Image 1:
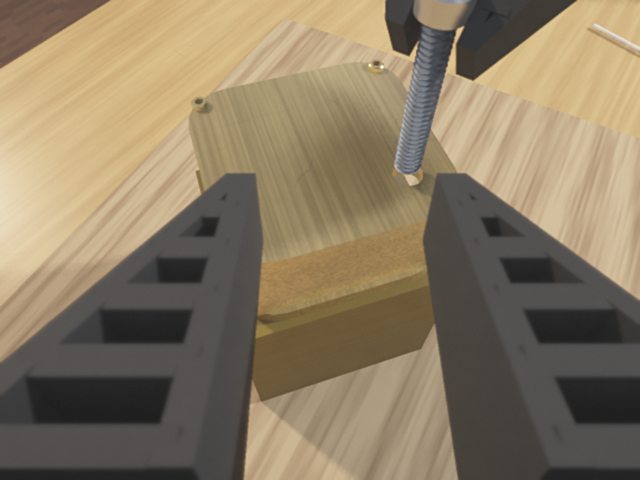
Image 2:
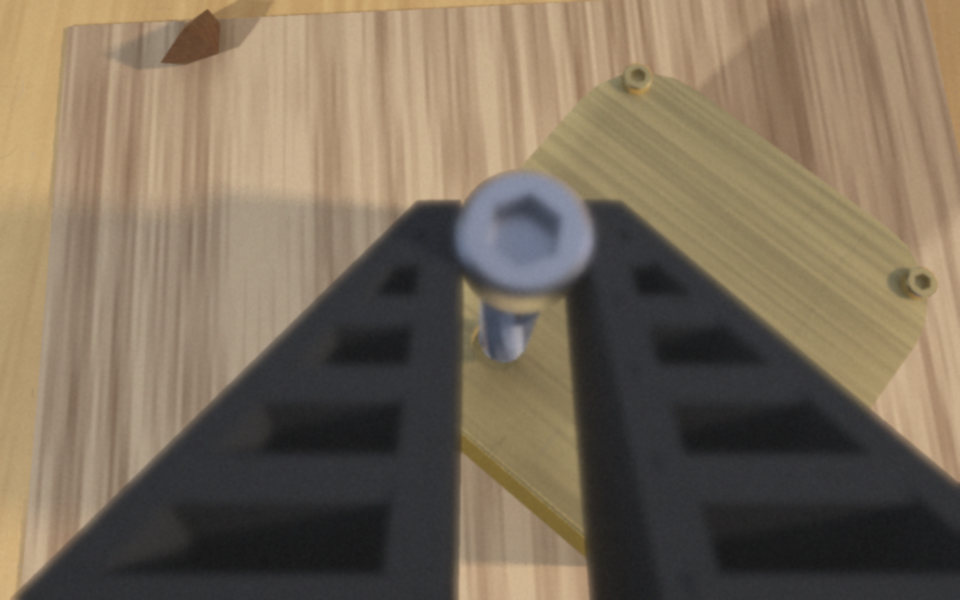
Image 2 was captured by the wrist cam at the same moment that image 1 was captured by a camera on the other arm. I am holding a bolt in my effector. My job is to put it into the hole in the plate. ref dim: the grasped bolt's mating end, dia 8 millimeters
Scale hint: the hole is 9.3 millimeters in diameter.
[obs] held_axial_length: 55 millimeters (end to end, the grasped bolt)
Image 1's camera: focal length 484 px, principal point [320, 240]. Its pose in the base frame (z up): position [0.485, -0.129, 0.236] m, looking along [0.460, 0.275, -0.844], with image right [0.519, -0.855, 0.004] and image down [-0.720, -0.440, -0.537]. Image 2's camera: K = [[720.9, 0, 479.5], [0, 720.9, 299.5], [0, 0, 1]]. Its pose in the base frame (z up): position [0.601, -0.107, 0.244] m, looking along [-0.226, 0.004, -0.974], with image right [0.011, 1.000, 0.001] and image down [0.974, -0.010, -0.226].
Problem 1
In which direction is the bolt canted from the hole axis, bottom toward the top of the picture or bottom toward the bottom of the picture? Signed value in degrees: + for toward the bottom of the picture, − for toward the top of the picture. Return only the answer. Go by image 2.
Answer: 0.2
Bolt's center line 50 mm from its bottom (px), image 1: [443, 7]
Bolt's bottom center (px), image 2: [503, 338]
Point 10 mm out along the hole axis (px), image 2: [500, 332]
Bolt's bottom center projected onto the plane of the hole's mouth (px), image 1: [405, 173]
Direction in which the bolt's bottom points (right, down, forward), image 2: [0.00, 0.23, 0.97]
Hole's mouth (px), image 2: [498, 343]
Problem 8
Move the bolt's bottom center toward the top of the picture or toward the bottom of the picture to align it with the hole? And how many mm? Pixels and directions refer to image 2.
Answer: 0 mm
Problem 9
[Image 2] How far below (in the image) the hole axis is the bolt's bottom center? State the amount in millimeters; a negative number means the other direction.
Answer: 0
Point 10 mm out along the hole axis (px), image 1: [413, 150]
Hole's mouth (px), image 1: [407, 173]
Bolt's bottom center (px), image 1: [407, 165]
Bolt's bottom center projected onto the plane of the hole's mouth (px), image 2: [502, 342]
